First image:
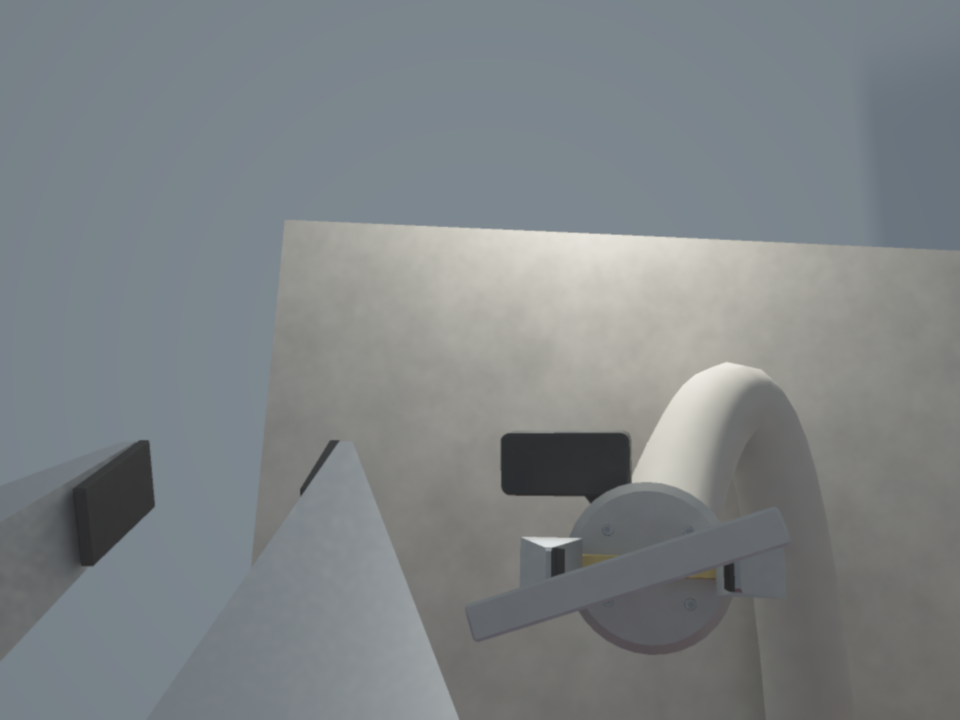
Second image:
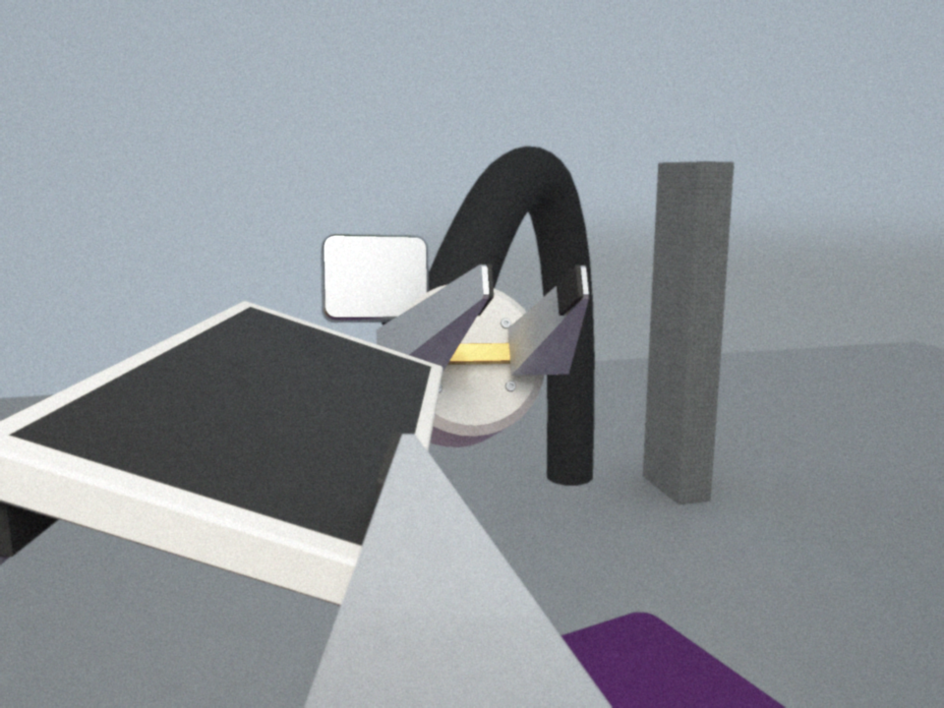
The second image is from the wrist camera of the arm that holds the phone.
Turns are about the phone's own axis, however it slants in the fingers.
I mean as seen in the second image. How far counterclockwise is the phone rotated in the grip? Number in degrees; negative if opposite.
-19
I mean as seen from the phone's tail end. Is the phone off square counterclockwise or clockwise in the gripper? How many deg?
clockwise, 19 deg
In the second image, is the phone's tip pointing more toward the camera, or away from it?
away
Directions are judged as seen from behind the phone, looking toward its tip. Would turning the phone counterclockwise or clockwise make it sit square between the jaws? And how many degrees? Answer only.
counterclockwise, 19 deg
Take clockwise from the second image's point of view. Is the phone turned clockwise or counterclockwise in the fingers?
clockwise
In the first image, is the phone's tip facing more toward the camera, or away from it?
toward
